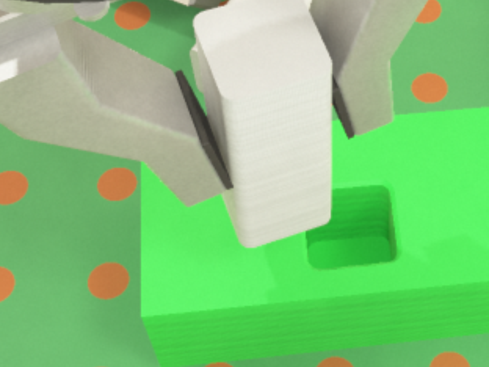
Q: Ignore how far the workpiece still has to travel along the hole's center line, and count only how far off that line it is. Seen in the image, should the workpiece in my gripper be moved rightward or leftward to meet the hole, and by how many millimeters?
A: Rightward, 16.2 mm

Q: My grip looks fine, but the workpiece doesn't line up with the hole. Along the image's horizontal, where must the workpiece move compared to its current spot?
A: To the right of it.

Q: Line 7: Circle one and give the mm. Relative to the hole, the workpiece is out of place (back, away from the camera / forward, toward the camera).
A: Forward, toward the camera, 2.8 mm

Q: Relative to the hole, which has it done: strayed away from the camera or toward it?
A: toward

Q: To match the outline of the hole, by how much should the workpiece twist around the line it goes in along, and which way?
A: Clockwise, 15°.

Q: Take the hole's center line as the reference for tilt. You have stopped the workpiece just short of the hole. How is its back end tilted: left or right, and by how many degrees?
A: Right, 2°

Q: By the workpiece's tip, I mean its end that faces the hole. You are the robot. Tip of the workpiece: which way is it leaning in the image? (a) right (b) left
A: b
